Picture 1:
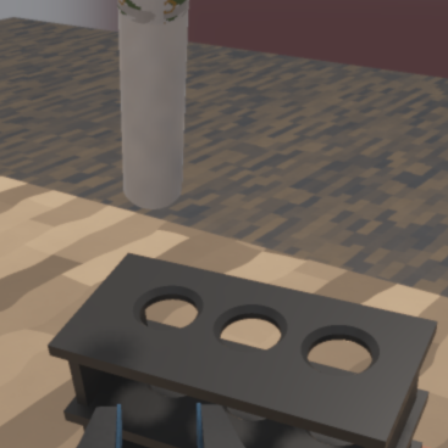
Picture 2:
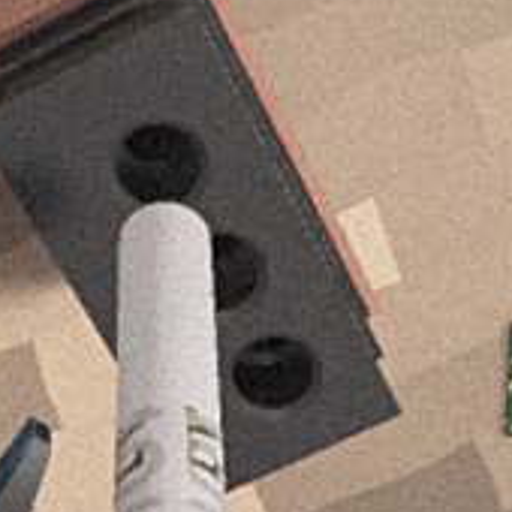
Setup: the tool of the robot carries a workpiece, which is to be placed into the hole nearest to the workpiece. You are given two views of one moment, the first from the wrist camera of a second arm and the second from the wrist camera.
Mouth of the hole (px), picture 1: [167, 307]
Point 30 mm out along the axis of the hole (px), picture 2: [160, 242]

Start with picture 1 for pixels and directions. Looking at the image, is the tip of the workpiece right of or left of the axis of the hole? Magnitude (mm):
0 mm

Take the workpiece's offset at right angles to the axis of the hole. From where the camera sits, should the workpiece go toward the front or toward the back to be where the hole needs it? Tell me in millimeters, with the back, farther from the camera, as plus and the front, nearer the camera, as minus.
-1 mm

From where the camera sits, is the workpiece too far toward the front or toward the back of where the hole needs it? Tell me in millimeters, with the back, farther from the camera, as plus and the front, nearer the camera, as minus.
+1 mm

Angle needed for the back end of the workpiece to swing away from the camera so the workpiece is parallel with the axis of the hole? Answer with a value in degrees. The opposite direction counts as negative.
10

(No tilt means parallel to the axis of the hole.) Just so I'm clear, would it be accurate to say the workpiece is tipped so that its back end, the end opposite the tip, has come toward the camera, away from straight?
Yes
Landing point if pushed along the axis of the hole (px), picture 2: [160, 162]
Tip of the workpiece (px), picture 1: [152, 191]
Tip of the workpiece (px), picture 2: [164, 237]
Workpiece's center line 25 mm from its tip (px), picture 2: [166, 347]
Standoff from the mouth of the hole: 31 mm
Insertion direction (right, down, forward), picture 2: [-0.01, -0.46, 0.89]
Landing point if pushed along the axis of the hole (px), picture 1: [166, 304]
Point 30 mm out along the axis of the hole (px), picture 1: [154, 199]
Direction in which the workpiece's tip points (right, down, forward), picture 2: [-0.01, -0.63, 0.78]
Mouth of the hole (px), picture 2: [157, 169]

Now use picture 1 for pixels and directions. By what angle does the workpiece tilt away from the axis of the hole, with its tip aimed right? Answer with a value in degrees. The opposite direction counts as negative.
-6
